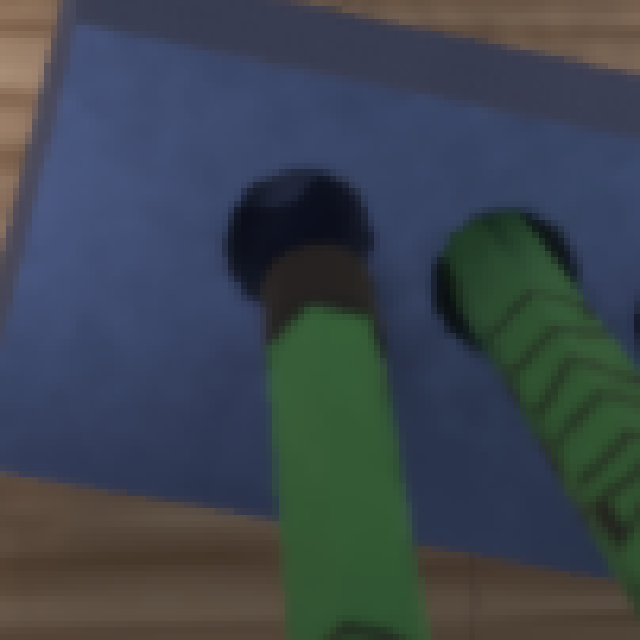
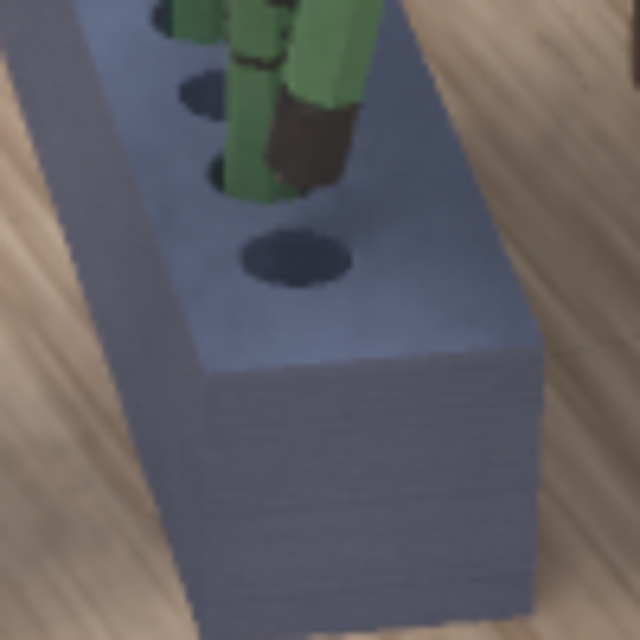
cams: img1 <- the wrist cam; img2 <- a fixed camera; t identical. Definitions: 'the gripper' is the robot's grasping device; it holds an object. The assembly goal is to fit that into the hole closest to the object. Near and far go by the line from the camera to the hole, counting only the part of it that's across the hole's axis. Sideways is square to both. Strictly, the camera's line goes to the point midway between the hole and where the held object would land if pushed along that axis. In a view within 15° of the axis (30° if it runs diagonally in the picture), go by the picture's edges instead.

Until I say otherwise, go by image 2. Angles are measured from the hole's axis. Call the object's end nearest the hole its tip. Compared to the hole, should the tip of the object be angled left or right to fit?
Right.
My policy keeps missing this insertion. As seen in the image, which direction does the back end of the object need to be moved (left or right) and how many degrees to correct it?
Left, 11 degrees
